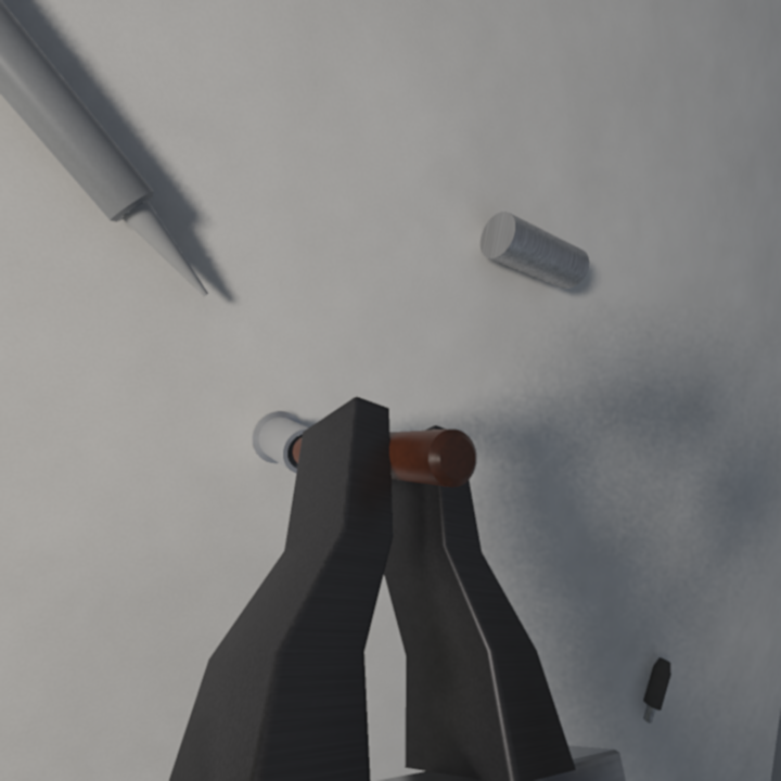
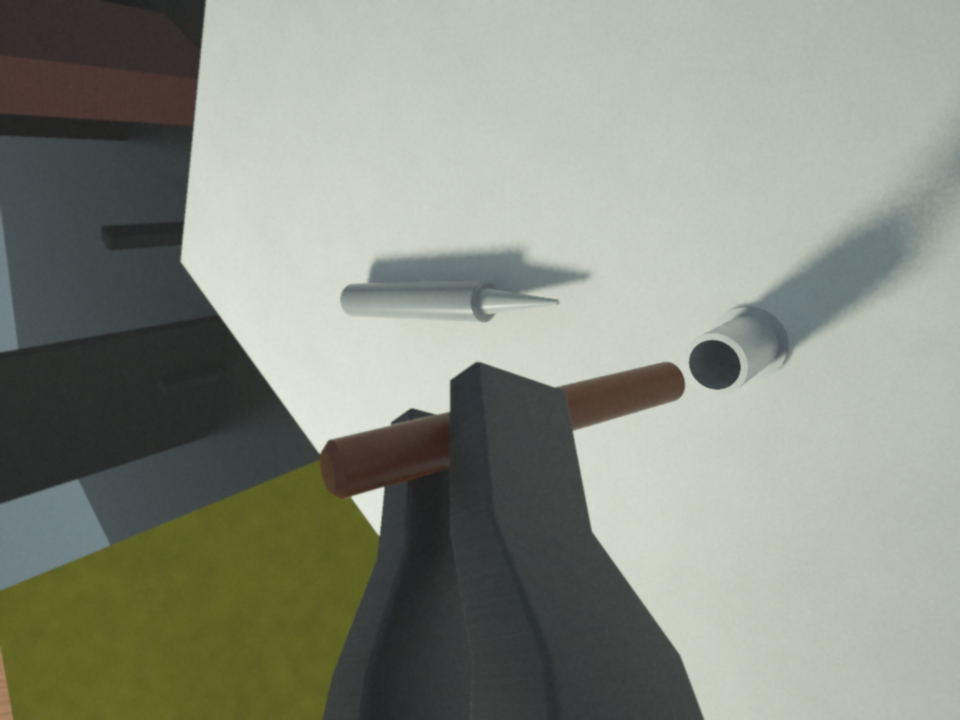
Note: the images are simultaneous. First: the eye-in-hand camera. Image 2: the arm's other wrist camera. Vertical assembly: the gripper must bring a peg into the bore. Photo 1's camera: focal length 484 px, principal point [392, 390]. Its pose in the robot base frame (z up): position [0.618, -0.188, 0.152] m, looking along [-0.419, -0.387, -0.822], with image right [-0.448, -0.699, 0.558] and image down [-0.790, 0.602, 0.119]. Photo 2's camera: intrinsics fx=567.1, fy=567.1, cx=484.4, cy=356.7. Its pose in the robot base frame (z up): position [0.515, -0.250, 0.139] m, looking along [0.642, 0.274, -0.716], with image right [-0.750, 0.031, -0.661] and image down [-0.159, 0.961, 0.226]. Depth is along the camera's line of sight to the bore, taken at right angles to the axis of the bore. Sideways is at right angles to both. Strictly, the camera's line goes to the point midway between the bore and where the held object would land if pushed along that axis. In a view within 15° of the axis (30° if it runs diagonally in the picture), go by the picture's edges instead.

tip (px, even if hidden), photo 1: [306, 451]
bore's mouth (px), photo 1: [304, 451]
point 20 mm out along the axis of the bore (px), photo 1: [336, 468]
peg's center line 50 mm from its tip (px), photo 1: [388, 455]
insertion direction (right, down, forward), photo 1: [-0.56, -0.12, 0.82]
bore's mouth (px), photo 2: [714, 364]
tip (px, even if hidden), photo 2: [671, 380]
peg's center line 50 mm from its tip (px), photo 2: [464, 435]
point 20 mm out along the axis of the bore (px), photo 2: [673, 390]
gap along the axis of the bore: 10 mm
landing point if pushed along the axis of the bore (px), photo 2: [691, 368]
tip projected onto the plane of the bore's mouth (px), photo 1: [292, 443]
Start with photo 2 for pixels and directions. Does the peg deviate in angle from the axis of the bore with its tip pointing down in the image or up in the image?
down
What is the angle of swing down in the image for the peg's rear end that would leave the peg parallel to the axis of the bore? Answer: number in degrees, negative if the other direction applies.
11
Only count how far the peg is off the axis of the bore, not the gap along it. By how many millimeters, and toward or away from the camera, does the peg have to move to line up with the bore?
5 mm toward the camera.
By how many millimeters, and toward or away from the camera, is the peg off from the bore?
5 mm away from the camera.
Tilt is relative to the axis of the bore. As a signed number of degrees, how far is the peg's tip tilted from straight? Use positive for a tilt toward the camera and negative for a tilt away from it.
+10°
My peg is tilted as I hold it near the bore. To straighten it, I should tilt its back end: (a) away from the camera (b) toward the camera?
b
